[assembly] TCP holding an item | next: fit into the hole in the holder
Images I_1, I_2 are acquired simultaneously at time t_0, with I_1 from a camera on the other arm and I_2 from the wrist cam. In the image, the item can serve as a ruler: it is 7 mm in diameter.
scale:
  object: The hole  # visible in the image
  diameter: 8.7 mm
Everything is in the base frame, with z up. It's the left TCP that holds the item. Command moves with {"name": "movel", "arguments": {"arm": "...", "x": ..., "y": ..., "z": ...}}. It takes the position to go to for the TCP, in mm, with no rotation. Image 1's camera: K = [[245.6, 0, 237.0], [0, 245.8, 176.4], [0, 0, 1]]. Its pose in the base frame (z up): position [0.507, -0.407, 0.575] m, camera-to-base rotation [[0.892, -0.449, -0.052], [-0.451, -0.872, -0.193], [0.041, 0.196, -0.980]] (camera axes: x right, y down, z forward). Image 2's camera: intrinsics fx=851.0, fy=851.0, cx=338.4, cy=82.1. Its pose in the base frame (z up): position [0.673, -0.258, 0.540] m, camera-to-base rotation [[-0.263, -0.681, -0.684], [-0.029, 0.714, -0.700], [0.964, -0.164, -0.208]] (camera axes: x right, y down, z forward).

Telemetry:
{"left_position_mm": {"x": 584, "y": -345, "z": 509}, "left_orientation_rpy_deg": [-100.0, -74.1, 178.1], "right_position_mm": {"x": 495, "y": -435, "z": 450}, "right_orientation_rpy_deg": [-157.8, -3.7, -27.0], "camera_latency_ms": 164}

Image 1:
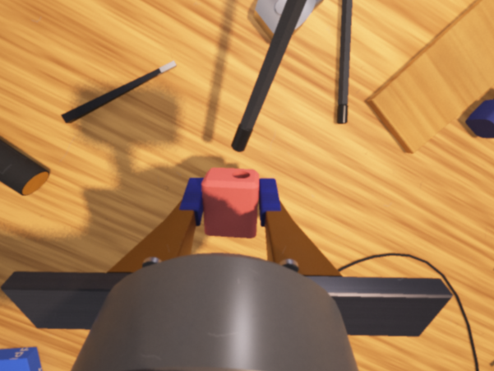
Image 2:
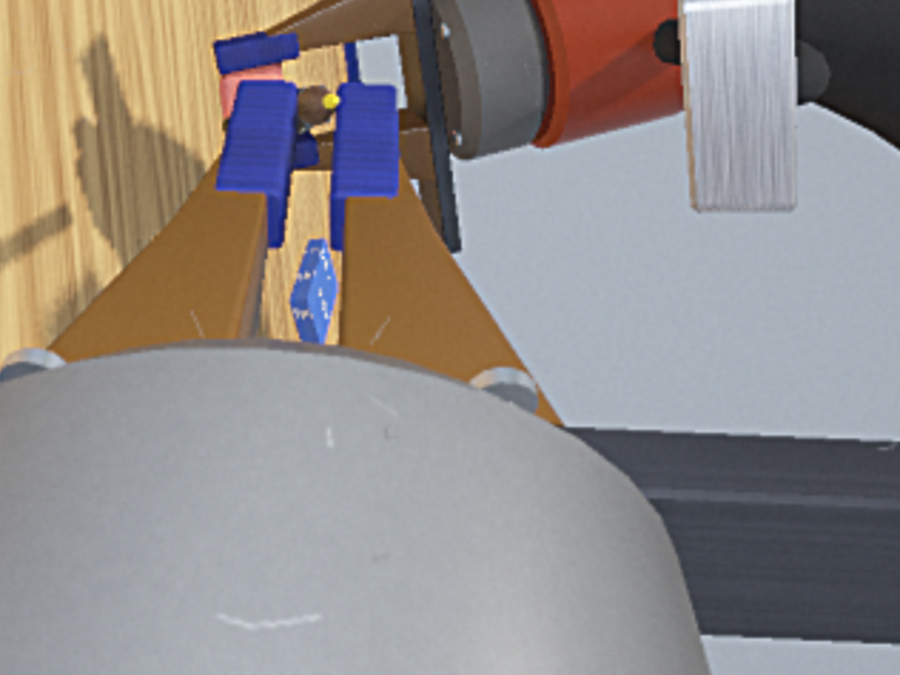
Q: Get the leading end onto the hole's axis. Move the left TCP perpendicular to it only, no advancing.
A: {"name": "movel", "arguments": {"arm": "left", "x": 585, "y": -347, "z": 515}}
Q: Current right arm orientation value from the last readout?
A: [-157.8, -3.7, -27.0]
